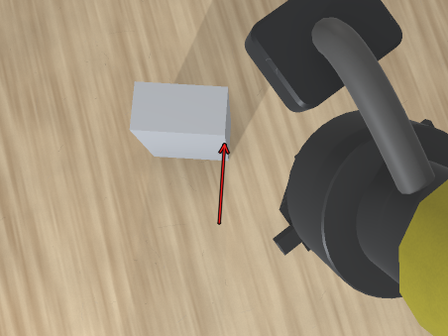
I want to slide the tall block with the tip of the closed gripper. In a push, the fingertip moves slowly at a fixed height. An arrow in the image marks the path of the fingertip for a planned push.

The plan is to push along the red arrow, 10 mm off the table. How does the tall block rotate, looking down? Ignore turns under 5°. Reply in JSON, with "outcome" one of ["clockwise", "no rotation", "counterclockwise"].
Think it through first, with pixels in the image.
The push goes from (219, 223) to (224, 144).
In the image, it goes mostly up.
The center of mass is at (186, 125). Projected to the push's height, it's at (191, 136).
The push's line passes right of the center of mass.
Pushing up, right of the center of mass, turns it counterclockwise.
Answer: {"outcome": "counterclockwise"}
